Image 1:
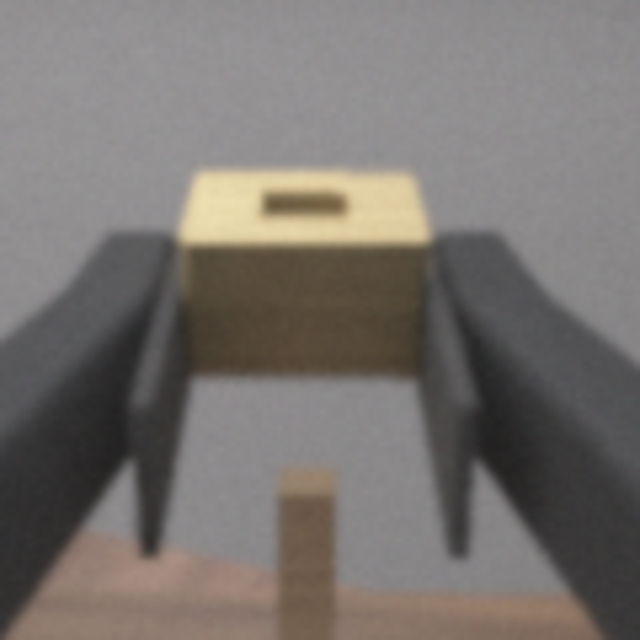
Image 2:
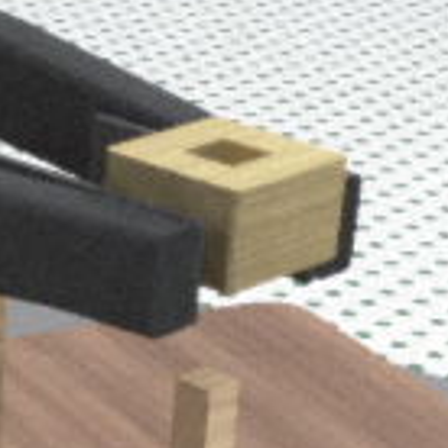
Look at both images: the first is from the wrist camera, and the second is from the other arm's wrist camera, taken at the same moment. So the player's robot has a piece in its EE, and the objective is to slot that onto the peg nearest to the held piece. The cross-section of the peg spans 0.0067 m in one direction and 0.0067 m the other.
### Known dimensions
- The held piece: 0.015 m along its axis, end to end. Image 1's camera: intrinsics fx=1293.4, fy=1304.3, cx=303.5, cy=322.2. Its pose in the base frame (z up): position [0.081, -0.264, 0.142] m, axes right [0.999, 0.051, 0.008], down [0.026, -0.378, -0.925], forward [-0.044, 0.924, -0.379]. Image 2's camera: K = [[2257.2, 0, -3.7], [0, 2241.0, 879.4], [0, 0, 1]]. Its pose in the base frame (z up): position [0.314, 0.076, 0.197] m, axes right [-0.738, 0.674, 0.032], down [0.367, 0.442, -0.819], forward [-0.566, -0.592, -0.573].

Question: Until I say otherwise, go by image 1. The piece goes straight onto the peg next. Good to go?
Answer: Yes. It's lined up and straight, so push it straight on.
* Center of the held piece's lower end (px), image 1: (303, 334)
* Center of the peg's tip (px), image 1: (307, 481)
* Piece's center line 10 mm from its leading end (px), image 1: (304, 246)
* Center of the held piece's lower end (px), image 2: (218, 254)
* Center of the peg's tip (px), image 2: (207, 378)
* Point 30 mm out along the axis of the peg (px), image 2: (226, 176)
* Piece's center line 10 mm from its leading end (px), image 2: (224, 185)
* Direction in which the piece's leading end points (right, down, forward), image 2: [-0.03, 0.82, 0.58]
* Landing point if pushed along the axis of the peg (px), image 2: (207, 376)
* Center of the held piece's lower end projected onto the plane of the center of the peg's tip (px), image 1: (302, 483)
